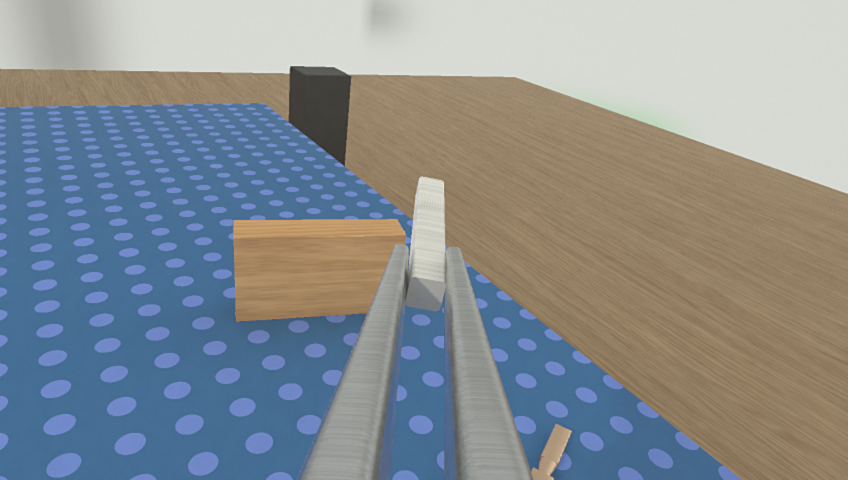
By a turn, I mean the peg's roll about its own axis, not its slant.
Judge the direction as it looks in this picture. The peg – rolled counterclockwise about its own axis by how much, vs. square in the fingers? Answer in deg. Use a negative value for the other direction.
-9
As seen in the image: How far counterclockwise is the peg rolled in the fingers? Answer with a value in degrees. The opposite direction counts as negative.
-9
